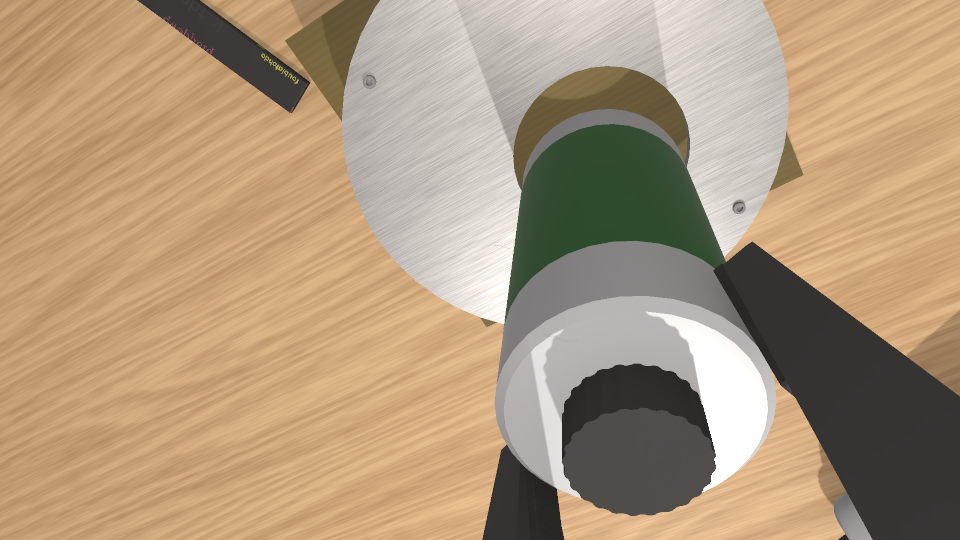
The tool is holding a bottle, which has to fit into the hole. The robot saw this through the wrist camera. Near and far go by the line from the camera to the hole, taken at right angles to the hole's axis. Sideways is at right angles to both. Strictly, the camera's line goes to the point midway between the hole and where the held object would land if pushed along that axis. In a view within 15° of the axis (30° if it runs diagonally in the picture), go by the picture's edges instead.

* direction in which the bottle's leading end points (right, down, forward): [0.11, -0.51, 0.86]
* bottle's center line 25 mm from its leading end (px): (606, 218)
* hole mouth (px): (600, 155)
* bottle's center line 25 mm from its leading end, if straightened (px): (612, 215)
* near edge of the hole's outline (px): (572, 73)
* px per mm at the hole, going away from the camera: 2.7
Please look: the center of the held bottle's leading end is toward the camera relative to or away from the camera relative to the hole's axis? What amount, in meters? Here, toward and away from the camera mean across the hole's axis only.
0.0054 m away
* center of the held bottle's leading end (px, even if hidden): (602, 185)
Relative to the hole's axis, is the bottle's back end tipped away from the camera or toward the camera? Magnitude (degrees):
0 deg
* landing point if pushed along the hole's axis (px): (598, 171)
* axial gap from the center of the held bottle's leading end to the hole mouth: 0.0133 m
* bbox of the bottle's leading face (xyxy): [529, 113, 678, 250]
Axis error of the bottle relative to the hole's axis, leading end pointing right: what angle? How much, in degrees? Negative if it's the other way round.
+4
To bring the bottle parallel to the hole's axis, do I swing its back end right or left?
right
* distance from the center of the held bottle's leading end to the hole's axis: 0.0060 m
